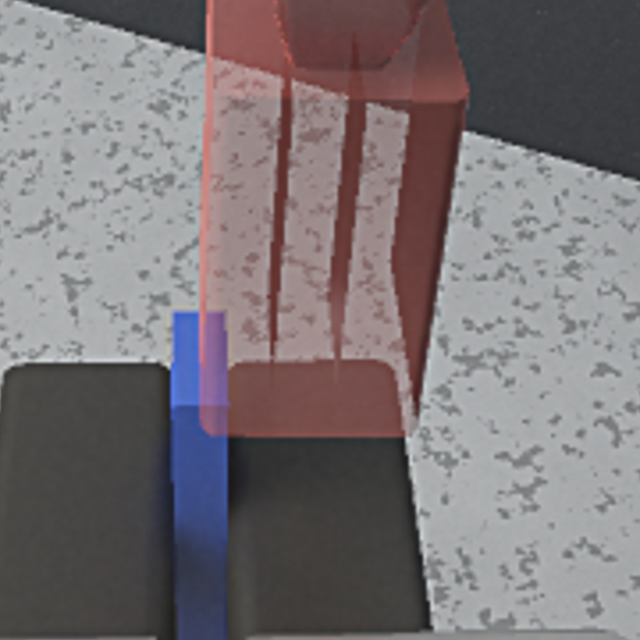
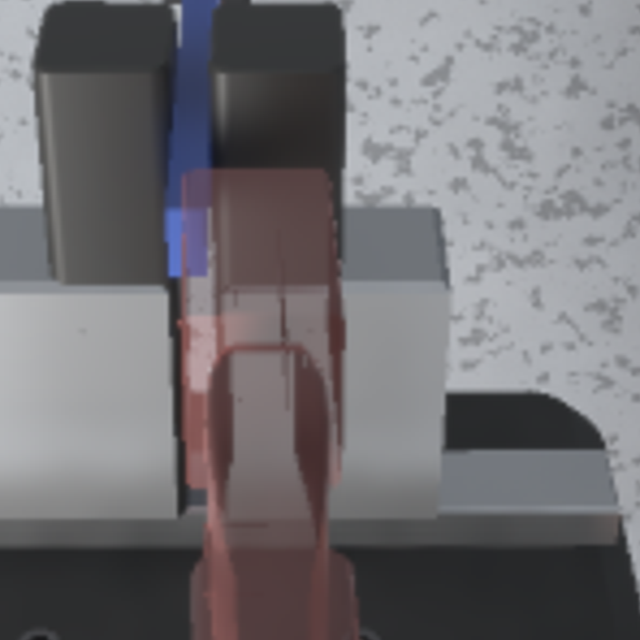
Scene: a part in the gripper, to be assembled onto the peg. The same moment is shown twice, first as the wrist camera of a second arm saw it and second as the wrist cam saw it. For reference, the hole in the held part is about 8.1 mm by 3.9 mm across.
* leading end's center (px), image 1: (301, 340)
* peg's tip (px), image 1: (199, 357)
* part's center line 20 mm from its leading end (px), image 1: (324, 77)
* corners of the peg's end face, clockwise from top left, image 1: (172, 311), (226, 310), (228, 405), (171, 406)
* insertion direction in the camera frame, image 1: [-0.01, 0.72, 0.69]
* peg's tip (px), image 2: (187, 243)
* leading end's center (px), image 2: (257, 250)
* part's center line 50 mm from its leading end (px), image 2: (272, 615)
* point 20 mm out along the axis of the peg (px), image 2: (178, 388)
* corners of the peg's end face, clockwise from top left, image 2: (165, 209), (205, 209), (207, 276), (169, 276)
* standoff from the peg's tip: 1 mm
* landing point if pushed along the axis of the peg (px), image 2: (257, 241)
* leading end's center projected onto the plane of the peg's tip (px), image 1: (300, 353)

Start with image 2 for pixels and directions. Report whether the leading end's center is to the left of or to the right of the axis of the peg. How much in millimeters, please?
right, 6 mm

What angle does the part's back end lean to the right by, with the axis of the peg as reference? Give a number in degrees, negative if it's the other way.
1

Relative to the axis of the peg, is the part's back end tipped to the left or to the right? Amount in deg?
right, 1°

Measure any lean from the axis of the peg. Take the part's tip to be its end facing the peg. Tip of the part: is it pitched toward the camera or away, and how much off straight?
Away, 7°

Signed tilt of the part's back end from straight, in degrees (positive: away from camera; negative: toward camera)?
-7°

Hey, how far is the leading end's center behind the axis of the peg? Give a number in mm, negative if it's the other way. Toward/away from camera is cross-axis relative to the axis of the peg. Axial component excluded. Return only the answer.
-1
